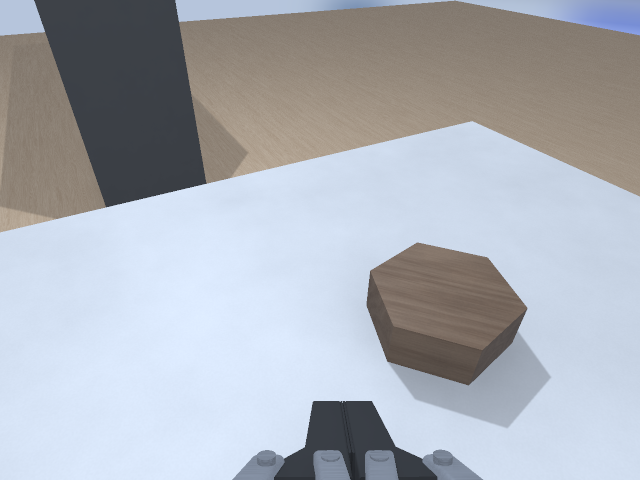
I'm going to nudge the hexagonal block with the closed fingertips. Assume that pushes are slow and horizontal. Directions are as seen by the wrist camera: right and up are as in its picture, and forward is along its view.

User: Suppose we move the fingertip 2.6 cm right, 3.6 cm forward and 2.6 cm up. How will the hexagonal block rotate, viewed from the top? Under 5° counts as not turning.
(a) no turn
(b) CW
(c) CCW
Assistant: b

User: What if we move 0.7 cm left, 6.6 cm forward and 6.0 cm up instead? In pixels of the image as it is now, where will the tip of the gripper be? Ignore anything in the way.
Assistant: (321, 236)

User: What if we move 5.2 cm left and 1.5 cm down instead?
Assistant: (186, 459)
